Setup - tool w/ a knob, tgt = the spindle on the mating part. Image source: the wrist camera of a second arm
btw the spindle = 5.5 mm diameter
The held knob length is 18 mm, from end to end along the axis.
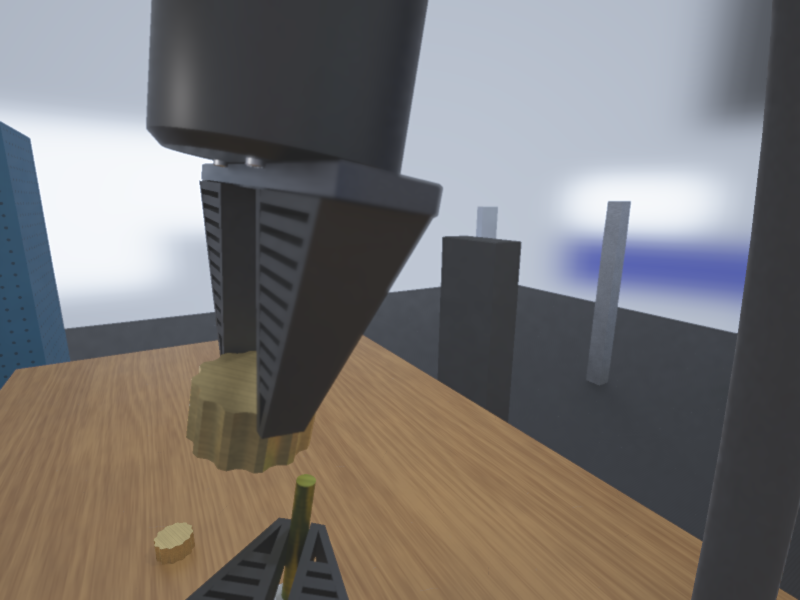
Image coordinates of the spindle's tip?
(306, 480)

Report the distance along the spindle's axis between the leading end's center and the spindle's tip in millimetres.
6 mm

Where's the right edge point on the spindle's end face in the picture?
(315, 480)

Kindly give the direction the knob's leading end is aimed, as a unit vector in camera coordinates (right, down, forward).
[-0.23, 0.93, 0.29]

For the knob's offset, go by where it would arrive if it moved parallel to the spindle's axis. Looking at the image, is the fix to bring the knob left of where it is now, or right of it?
The fix is to bring it right.

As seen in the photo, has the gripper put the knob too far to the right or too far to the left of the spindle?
It has put it too far to the left.

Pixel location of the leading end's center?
(252, 431)

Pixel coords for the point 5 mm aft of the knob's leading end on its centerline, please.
(254, 417)

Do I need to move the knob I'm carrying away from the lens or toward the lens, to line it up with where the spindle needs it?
I need to move it toward the lens.

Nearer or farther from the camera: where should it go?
nearer

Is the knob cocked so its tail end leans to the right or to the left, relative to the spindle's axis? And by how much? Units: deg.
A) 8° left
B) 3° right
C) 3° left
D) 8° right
B

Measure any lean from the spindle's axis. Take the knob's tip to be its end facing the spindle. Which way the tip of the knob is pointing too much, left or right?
It points too much to the left.

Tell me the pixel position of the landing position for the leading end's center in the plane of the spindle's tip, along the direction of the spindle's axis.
(250, 448)

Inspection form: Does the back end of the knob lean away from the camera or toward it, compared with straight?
The back end leans 7° toward the camera.

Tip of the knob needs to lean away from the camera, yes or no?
No
